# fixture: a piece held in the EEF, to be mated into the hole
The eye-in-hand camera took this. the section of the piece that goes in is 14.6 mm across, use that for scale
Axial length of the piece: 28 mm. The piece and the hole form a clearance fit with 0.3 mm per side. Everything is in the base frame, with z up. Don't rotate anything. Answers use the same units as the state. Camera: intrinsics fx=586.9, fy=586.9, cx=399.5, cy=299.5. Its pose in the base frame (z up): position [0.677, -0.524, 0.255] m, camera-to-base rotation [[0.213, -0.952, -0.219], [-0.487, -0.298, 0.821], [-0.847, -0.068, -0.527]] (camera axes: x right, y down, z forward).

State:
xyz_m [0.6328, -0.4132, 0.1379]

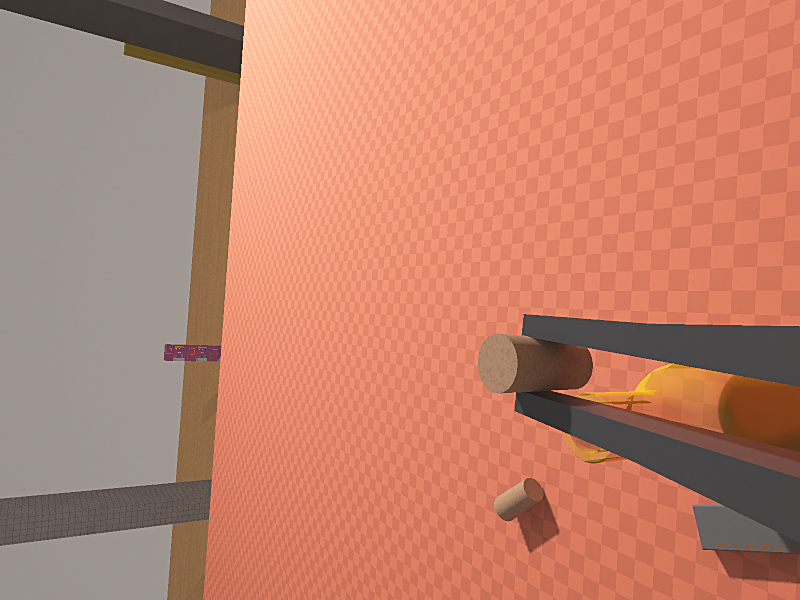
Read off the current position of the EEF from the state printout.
[0.6328, -0.4132, 0.1379]

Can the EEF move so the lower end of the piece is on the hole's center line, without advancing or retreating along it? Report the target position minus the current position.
[-0.0213, 0.0014, 0.0000]

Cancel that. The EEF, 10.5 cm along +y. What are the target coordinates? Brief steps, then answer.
Now at [0.6328, -0.4132, 0.1379]
Move by [0.0000, 0.1050, 0.0000]
x: 0.6328 + 0.0000 = 0.6328
y: -0.4132 + 0.1050 = -0.3082
z: 0.1379 + 0.0000 = 0.1379
So: [0.6328, -0.3082, 0.1379]
